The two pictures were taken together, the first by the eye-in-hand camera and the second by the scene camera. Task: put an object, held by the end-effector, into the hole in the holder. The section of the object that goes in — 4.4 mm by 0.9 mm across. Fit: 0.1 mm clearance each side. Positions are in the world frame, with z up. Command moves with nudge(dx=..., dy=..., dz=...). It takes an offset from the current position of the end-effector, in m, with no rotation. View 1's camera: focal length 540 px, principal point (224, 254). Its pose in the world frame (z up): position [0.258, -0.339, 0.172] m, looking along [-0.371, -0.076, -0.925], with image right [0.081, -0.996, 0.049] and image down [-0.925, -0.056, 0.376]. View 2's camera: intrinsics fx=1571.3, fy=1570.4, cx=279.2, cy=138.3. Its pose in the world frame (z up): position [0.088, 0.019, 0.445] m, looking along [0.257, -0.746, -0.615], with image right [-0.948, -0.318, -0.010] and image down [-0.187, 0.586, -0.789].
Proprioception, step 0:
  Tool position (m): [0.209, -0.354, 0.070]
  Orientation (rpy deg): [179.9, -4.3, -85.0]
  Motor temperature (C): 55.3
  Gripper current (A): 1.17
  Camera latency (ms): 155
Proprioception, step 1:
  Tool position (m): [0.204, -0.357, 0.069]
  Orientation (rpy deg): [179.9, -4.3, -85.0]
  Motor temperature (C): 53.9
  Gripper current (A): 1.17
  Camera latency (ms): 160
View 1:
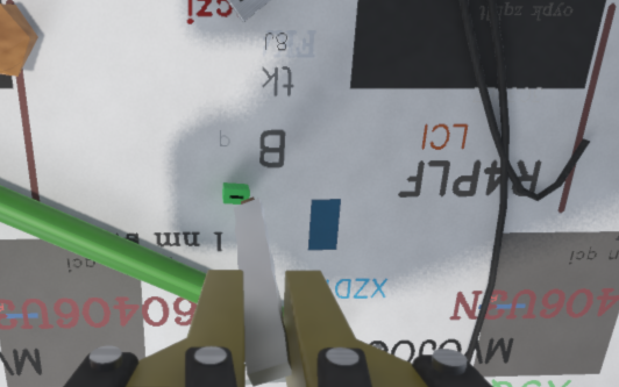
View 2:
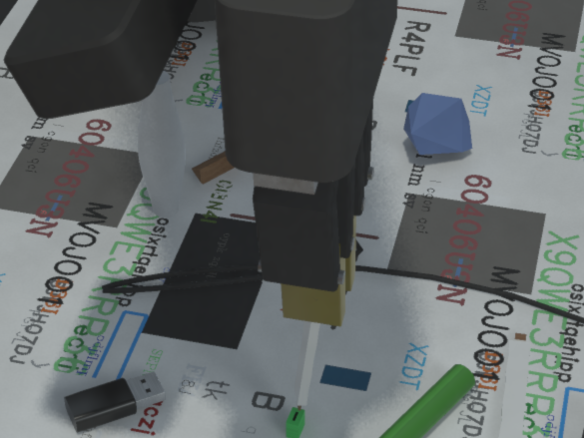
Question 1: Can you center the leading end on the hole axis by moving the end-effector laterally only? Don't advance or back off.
nudge(dx=0.000, dy=0.003, dz=0.000)

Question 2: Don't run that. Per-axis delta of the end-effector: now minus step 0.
[-0.005, -0.003, -0.001]
